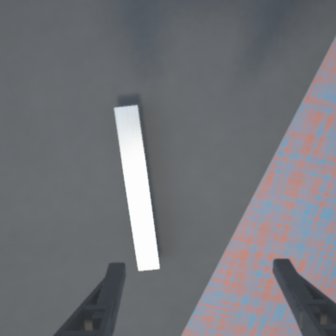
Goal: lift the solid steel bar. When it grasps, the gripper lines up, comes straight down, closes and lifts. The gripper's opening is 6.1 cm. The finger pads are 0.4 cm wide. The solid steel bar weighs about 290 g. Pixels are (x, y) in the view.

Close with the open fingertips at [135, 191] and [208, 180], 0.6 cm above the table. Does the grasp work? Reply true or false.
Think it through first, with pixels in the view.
Way in: a finger hits the solid steel bar at [128, 200].
Answer: false
